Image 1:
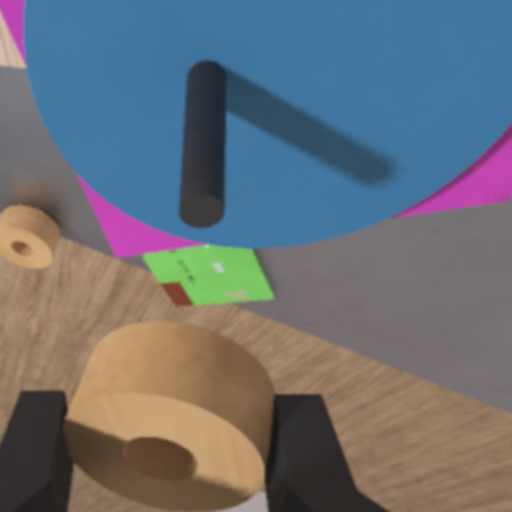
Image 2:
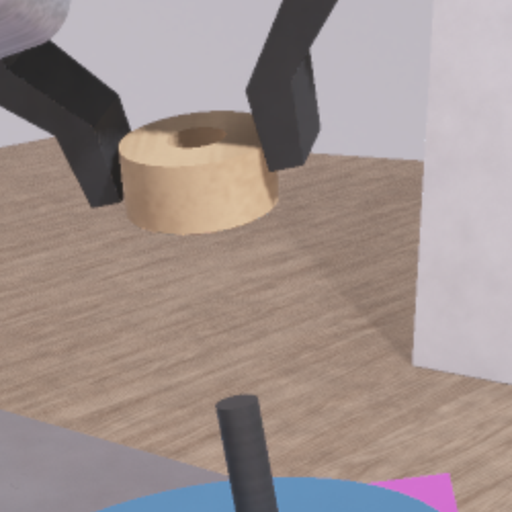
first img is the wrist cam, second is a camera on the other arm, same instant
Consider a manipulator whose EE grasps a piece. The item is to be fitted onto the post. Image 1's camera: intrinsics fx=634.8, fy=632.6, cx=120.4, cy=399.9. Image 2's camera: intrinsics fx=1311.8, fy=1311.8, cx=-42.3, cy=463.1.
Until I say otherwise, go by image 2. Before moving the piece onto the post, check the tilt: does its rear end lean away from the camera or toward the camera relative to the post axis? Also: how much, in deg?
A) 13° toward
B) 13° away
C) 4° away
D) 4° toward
A
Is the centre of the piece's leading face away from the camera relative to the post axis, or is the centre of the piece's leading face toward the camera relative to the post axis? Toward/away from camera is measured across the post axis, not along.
Toward
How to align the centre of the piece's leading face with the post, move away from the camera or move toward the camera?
Away
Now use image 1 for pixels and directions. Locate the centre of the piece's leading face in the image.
[179, 388]
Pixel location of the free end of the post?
[201, 212]
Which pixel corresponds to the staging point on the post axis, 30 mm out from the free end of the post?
[196, 336]
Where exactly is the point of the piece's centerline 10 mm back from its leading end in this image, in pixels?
[165, 438]
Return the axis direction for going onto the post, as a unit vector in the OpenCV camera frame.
[0.09, -0.88, 0.47]
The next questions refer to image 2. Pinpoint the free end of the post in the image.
[236, 401]
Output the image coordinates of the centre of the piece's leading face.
[201, 204]
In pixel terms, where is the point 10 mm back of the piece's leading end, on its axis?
[197, 156]
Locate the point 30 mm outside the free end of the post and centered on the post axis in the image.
[211, 266]
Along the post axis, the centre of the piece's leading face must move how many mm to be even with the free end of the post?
44 mm
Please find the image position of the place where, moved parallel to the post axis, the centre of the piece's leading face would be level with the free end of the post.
[239, 411]
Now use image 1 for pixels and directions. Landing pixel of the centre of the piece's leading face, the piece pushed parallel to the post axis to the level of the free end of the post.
[189, 187]
